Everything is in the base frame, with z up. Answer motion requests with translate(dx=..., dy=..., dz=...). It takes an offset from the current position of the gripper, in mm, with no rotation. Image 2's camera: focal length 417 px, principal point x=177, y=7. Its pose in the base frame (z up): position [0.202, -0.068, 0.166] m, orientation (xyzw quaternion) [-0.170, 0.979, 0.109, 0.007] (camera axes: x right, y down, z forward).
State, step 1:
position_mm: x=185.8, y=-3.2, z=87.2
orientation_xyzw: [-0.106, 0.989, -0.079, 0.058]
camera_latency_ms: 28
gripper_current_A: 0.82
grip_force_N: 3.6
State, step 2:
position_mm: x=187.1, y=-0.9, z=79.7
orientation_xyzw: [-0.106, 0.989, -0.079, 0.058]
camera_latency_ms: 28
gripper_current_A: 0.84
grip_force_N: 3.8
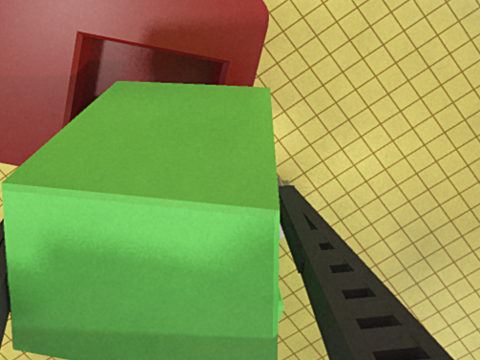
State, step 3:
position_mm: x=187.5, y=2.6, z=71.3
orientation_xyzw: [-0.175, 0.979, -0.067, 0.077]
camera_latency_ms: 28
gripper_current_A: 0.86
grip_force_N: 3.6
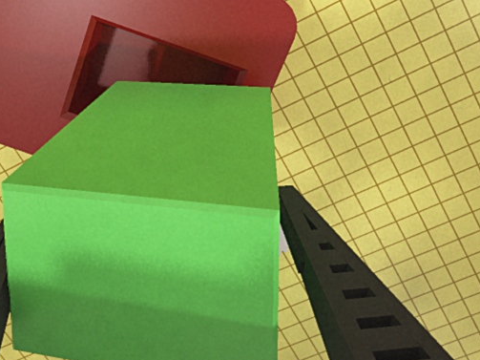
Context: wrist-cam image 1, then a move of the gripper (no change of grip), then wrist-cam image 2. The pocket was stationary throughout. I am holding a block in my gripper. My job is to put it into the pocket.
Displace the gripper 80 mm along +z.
translate(dx=0.0, dy=0.0, dz=80.0)
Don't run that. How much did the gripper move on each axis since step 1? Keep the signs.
x=1.7, y=5.8, z=-15.9
